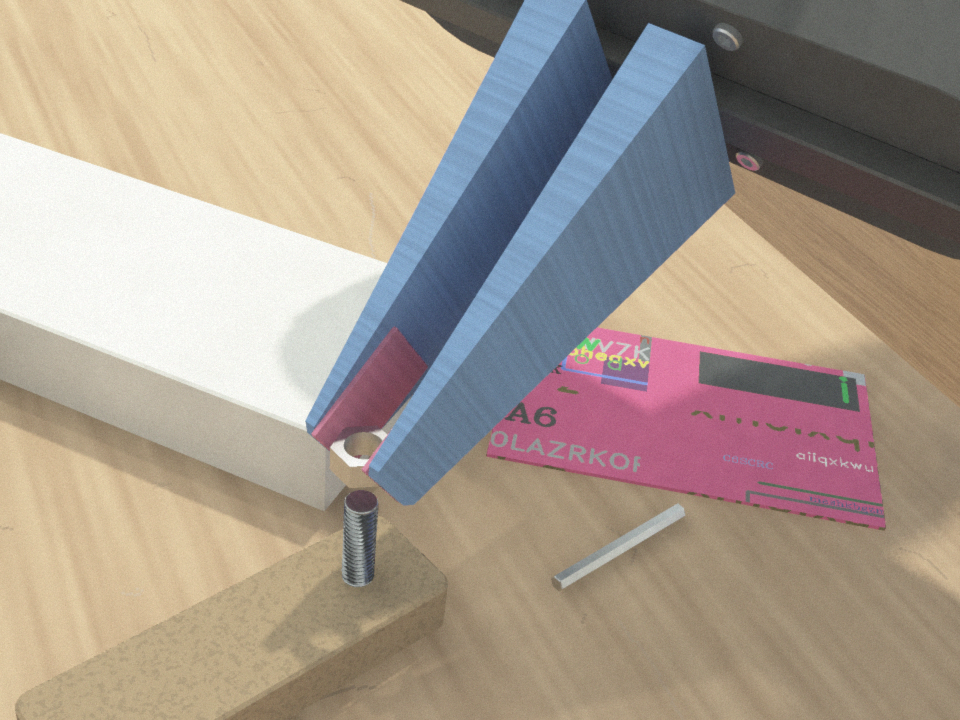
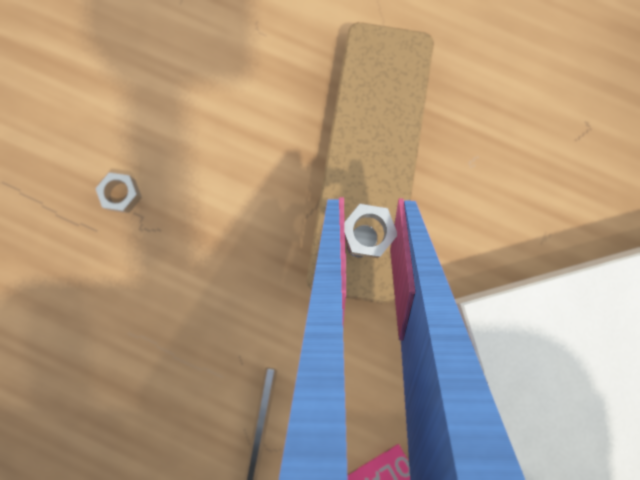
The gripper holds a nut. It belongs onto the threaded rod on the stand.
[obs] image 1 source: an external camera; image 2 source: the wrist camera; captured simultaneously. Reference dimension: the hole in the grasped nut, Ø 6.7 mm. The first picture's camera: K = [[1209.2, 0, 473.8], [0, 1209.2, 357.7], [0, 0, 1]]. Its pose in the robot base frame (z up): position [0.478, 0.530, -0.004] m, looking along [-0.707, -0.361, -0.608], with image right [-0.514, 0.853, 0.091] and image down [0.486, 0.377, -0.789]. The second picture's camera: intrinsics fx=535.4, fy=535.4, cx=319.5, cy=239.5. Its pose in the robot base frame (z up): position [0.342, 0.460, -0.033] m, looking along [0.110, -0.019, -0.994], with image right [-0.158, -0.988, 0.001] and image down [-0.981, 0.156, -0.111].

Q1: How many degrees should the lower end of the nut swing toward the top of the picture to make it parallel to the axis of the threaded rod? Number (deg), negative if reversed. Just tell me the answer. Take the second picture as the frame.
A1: 0.2
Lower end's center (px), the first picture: [363, 468]
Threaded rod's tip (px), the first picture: [361, 501]
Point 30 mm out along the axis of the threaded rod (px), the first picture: [368, 363]
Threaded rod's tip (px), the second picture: [364, 237]
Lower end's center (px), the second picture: [367, 233]
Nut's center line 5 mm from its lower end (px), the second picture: [370, 230]
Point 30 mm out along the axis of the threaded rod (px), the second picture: [380, 216]
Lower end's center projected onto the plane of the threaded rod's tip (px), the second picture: [364, 237]
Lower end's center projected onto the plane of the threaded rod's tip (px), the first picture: [361, 501]
